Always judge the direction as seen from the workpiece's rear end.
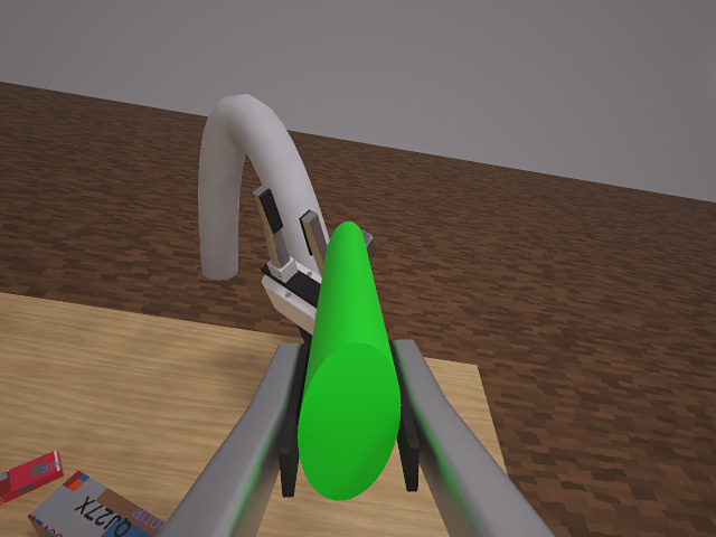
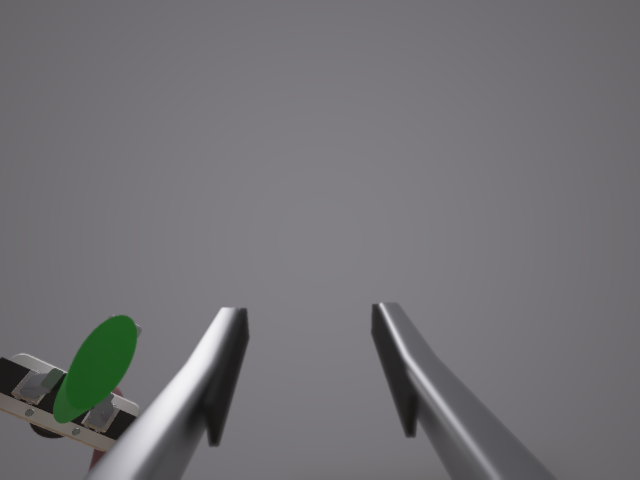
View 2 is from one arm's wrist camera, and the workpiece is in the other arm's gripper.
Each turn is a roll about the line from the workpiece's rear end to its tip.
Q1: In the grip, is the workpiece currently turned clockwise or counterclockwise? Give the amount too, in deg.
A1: 9.1 degrees clockwise

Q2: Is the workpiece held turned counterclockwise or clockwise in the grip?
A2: clockwise
